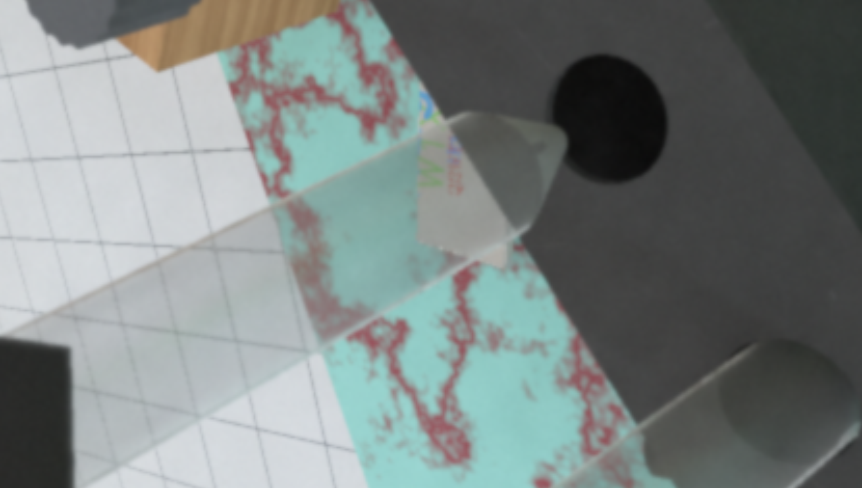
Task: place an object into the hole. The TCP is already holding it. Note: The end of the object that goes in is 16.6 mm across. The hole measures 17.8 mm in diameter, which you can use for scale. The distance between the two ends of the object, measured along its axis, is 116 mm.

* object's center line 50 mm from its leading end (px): [287, 281]
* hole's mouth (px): [604, 120]
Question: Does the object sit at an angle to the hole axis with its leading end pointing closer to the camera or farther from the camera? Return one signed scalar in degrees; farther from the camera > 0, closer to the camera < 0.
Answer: 1.0
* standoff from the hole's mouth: 10.8 mm
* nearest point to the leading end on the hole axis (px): [555, 144]
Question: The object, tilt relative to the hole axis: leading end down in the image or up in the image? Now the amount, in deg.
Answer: up, 1.5°
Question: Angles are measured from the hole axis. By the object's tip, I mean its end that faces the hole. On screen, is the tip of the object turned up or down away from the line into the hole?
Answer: up
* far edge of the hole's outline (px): [552, 145]
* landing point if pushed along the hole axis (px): [601, 117]
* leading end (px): [552, 141]
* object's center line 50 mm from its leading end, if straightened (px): [277, 273]
